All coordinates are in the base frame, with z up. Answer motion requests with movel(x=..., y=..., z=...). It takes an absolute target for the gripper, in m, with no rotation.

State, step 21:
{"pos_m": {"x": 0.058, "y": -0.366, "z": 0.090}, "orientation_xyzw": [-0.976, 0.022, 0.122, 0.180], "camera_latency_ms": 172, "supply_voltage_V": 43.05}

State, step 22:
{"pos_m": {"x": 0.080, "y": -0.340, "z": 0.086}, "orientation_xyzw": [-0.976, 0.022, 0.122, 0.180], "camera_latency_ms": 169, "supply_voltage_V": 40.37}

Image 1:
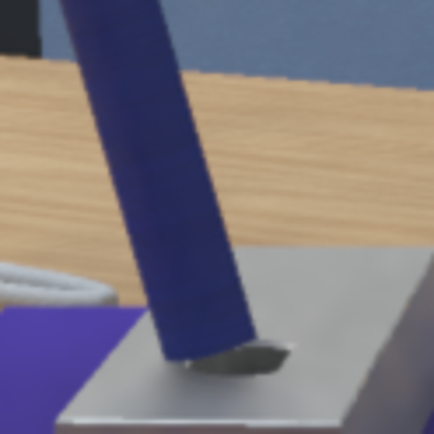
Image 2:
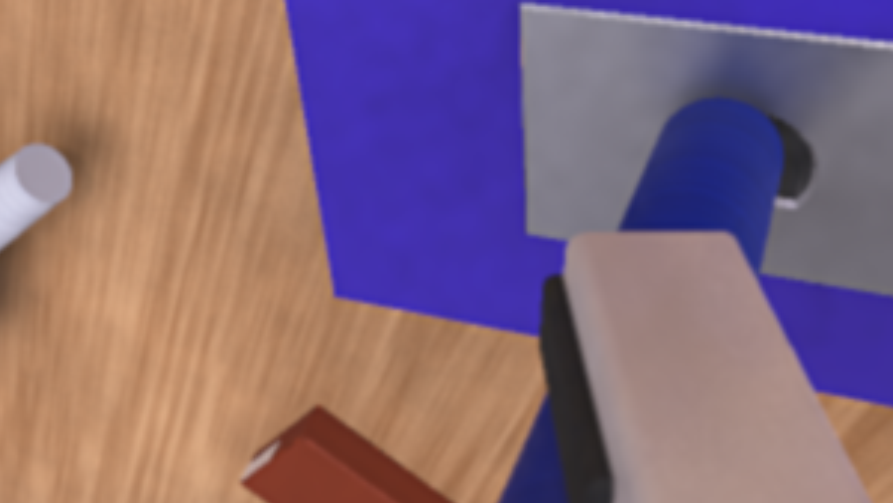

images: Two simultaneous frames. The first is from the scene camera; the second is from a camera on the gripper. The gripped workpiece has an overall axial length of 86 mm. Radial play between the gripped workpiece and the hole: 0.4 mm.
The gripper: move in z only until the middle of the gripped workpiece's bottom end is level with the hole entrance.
movel(x=0.080, y=-0.340, z=0.083)
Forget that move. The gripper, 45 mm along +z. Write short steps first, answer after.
Now at {"x": 0.080, "y": -0.340, "z": 0.086}
Move by {"x": 0.000, "y": 0.000, "z": 0.045}
x: 0.080 + 0.000 = 0.080
y: -0.340 + 0.000 = -0.340
z: 0.086 + 0.045 = 0.131
Final answer: movel(x=0.080, y=-0.340, z=0.131)
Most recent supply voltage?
40.37 V
